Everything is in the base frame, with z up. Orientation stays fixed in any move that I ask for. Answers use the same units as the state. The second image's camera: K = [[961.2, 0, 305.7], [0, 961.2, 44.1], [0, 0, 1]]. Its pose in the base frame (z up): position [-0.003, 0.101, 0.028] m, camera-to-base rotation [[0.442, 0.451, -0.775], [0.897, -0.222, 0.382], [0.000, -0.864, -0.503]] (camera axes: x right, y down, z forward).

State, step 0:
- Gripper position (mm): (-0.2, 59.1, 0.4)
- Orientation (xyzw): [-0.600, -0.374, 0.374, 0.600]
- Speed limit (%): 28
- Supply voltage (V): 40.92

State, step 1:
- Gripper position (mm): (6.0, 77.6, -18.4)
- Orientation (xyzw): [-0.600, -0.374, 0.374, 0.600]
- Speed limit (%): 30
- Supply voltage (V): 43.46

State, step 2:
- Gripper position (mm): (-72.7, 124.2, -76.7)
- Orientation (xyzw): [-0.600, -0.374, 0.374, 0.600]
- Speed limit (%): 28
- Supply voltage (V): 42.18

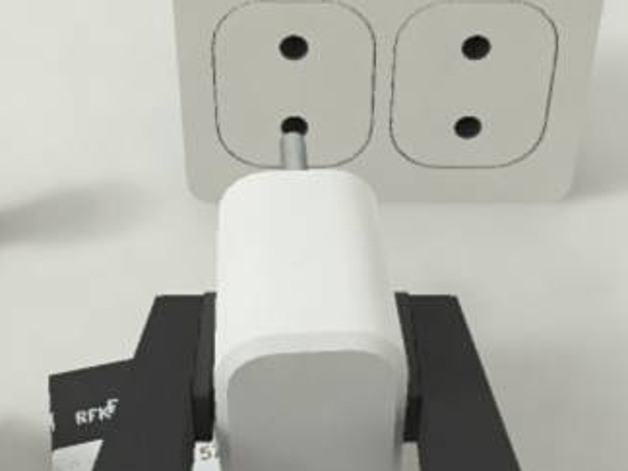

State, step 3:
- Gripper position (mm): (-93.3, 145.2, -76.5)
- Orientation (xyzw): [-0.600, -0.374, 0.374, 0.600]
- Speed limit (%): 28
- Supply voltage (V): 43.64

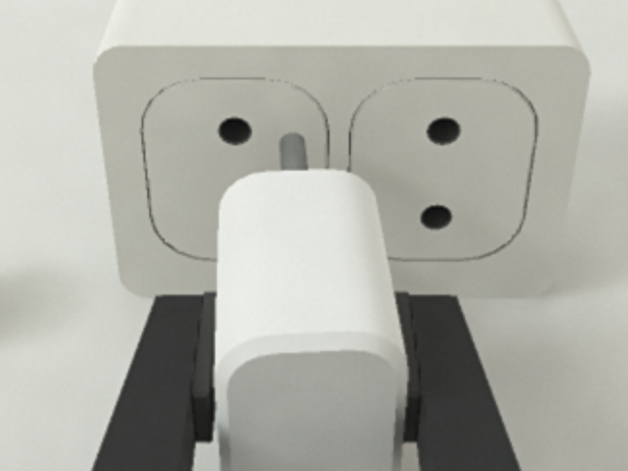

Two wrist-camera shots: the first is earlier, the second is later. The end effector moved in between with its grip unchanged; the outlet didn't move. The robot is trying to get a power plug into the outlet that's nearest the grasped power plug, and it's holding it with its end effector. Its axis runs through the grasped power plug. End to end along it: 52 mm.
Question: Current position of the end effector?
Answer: (-93.3, 145.2, -76.5)
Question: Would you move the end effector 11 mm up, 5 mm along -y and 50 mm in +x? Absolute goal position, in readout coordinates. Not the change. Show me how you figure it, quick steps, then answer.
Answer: Now at (-93.3, 145.2, -76.5)
Move by (50.0, -5.0, 11.0)
x: -93.3 + 50.0 = -43.3
y: 145.2 - 5.0 = 140.2
z: -76.5 + 11.0 = -65.5
Final answer: (-43.3, 140.2, -65.5)
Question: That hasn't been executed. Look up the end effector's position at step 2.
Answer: (-72.7, 124.2, -76.7)
